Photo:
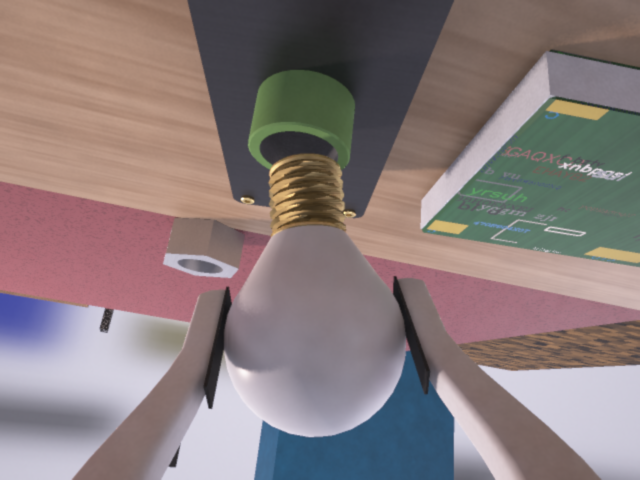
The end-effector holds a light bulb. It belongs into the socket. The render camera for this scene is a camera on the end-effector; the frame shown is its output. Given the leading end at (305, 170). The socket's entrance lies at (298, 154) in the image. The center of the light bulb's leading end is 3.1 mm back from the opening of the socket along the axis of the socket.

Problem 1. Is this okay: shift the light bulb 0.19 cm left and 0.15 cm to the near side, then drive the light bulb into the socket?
No. Tilt the light bulb's back end 10° left, pivoting on its leading end. Then make that move, and slide it straight in.
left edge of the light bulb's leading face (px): (271, 170)
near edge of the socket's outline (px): (301, 131)
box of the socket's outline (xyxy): [259, 131, 338, 174]
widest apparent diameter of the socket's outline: 79 px
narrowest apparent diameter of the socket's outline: 41 px
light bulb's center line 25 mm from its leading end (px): (311, 275)
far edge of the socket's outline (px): (296, 173)
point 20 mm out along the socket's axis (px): (287, 234)
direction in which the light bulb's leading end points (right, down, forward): [-0.06, -0.94, 0.34]
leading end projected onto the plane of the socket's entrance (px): (306, 159)
